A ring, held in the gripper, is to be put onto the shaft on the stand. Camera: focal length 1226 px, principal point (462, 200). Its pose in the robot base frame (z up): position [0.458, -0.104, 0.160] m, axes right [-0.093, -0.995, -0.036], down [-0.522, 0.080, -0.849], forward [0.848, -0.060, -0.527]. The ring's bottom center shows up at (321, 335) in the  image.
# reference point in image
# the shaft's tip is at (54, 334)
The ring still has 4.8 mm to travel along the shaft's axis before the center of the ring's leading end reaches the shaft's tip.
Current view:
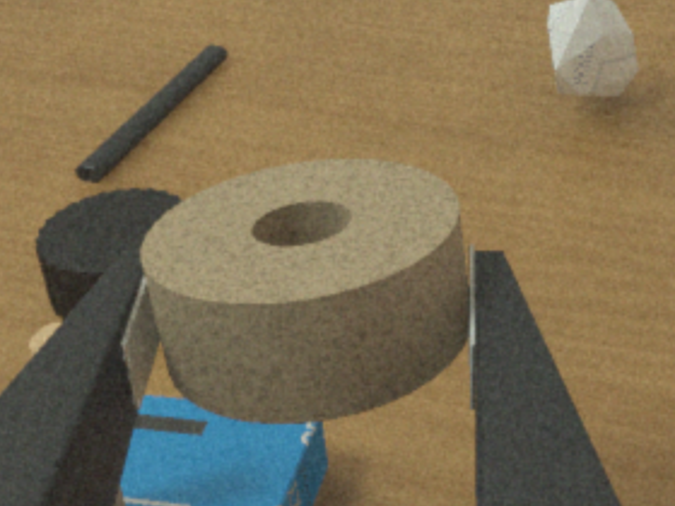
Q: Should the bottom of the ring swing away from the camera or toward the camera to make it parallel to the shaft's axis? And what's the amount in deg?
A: away, 7°
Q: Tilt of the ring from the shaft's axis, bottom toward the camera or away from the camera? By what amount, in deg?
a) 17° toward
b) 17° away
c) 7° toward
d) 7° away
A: c
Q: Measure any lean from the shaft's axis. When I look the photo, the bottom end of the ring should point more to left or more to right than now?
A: left
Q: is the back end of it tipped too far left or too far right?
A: left
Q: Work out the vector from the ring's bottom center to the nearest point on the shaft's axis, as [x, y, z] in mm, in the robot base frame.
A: [11.8, 39.2, 0.0]
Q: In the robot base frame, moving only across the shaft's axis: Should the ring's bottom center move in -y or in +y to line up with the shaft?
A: +y
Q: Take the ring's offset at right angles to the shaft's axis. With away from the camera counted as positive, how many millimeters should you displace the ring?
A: 19.8 mm
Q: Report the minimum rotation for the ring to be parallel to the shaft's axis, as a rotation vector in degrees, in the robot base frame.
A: [3, -7, 0]
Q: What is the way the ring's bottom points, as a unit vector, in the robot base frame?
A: [-0.12, -0.05, -0.99]
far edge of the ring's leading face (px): (295, 269)
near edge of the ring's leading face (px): (353, 416)
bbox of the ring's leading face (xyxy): [168, 262, 471, 425]
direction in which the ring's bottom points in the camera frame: [0.10, 0.90, 0.42]
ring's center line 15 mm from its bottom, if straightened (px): (310, 244)
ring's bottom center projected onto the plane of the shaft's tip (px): (324, 362)
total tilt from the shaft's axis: 8°
